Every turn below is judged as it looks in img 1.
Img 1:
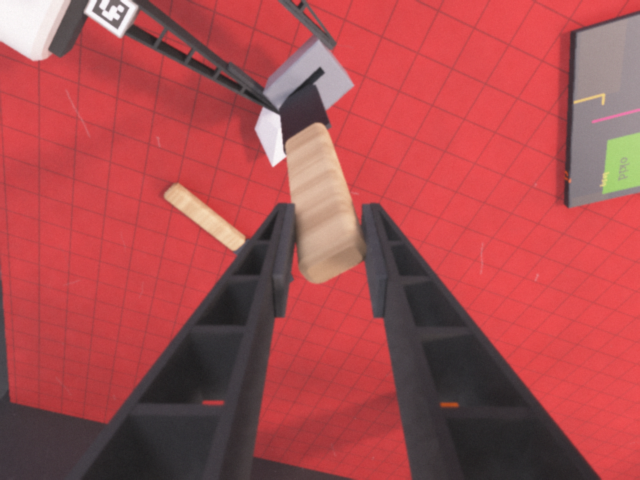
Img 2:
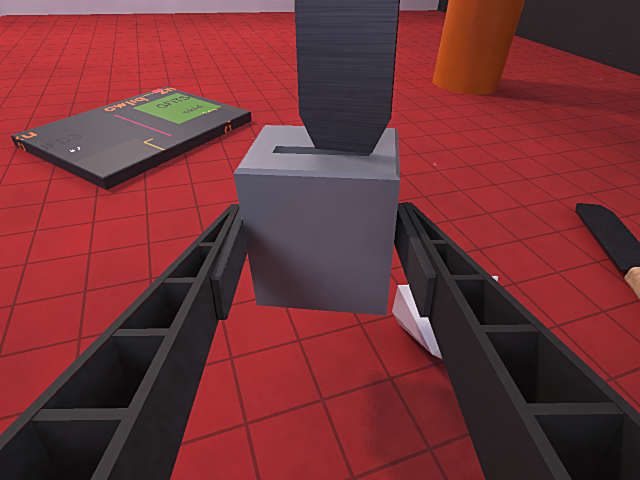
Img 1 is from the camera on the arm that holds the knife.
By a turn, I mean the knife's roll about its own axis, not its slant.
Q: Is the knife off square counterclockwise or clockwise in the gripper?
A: counterclockwise
